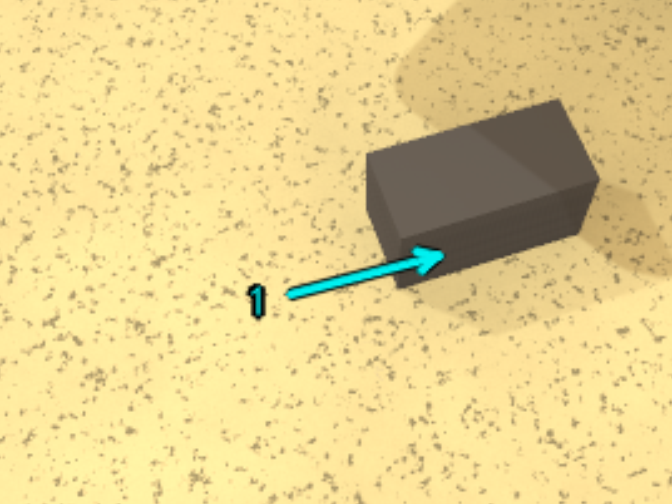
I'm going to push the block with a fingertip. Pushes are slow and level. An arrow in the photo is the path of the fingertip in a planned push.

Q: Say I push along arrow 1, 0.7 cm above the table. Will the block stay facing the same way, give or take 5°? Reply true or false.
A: false
